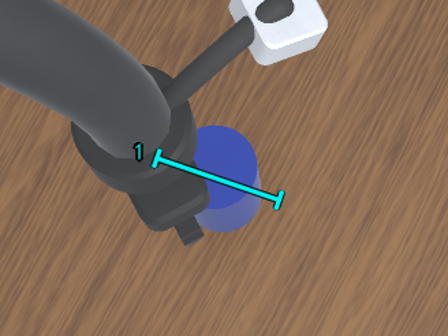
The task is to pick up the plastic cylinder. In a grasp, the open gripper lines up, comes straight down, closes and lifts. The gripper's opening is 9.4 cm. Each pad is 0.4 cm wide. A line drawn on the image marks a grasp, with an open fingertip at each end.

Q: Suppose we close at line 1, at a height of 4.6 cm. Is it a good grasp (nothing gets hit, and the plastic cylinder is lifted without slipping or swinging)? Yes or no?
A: Yes
